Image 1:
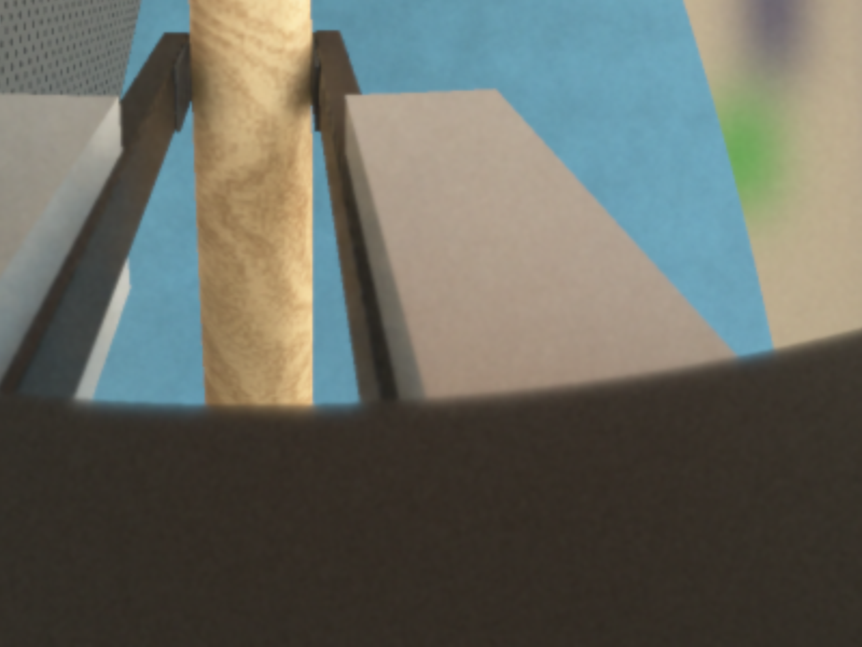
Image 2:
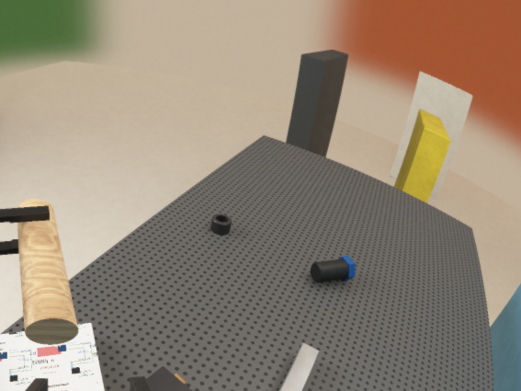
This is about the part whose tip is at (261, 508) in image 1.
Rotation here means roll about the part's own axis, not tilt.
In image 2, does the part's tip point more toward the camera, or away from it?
toward
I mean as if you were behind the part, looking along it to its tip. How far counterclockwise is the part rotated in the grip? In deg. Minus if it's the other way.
10
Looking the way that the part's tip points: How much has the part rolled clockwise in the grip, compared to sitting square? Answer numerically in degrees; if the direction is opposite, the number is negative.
-10
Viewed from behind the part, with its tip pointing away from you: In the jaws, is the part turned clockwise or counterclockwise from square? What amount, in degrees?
counterclockwise, 10°
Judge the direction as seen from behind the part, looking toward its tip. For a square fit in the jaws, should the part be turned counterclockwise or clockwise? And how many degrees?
clockwise, 10°
